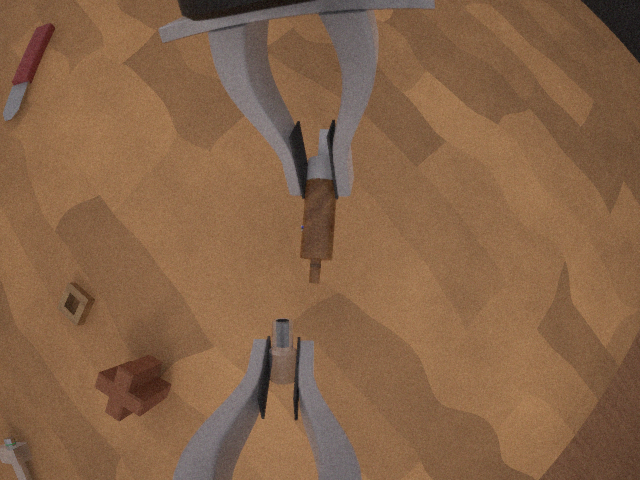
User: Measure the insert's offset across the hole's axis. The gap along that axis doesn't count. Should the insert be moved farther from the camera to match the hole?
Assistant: No
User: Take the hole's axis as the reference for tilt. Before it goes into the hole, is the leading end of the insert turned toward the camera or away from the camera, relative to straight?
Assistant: toward
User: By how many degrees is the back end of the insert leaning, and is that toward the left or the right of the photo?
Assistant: 4°, toward the right.
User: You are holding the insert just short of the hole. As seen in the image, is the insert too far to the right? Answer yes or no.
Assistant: Yes
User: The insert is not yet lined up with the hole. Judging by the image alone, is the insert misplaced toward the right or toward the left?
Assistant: Toward the right
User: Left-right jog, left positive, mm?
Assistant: 12 mm
